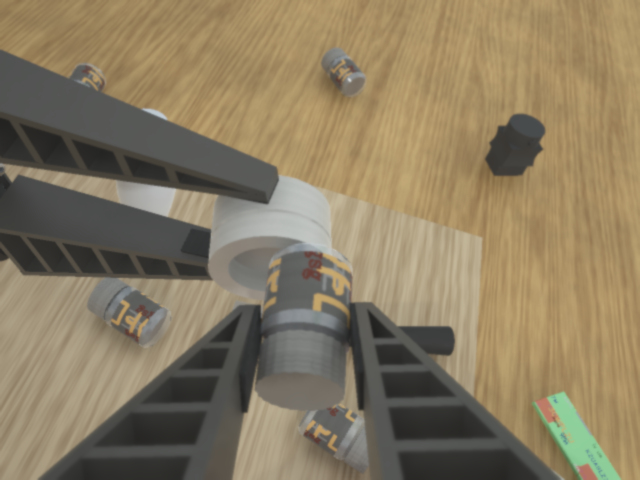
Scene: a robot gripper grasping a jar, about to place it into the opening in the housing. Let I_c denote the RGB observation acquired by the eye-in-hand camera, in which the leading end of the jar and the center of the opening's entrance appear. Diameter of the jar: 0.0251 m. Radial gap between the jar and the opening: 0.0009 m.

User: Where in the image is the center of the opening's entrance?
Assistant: [270, 270]

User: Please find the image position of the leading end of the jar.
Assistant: [311, 264]

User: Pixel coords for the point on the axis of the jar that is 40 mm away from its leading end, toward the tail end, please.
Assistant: [300, 386]

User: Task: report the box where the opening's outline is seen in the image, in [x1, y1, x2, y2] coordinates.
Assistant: [227, 247, 312, 291]

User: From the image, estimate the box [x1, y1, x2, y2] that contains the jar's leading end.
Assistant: [277, 242, 345, 283]

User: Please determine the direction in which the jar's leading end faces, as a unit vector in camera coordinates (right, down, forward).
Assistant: [0.07, -0.79, 0.62]

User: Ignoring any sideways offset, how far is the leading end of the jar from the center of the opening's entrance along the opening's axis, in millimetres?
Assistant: 2.8 mm

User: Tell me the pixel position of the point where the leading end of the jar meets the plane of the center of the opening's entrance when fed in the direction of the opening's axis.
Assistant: [311, 256]

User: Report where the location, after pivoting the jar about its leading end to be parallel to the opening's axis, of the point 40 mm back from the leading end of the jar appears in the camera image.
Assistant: [312, 390]

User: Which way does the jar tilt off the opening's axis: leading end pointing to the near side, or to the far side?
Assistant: Far side

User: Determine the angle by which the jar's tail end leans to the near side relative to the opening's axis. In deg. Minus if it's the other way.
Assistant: 3.7

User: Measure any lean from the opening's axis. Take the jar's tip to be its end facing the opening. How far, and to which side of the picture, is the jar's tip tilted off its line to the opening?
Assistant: 4.9° to the right

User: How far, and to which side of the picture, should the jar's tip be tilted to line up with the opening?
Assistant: 4.9° to the left

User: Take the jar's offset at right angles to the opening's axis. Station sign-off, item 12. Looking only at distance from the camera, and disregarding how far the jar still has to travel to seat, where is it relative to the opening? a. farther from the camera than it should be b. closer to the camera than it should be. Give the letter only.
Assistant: b

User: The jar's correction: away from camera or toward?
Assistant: Away from the camera.
